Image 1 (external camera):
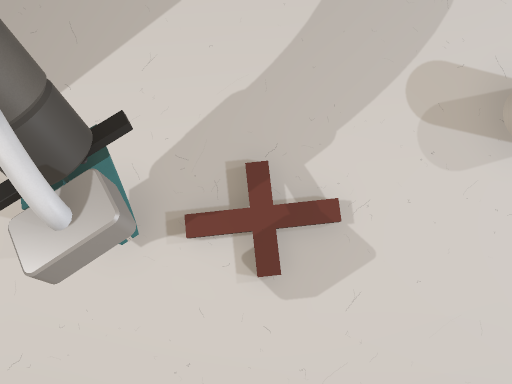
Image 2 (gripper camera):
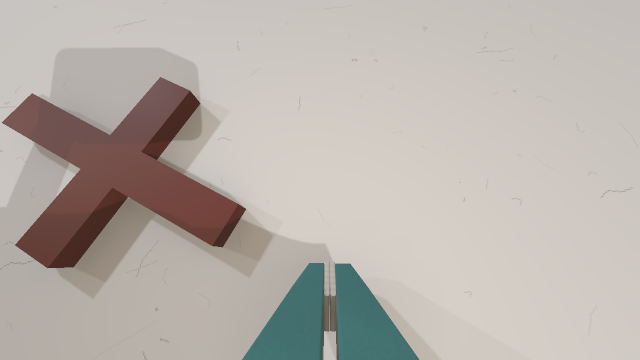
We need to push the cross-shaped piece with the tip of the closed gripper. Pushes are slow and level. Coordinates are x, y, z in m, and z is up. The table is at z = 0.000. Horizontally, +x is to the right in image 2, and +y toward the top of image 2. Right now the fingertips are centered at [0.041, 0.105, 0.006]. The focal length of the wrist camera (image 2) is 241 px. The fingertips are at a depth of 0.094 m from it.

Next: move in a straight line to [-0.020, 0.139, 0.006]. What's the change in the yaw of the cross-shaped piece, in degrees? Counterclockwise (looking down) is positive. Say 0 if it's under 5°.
0
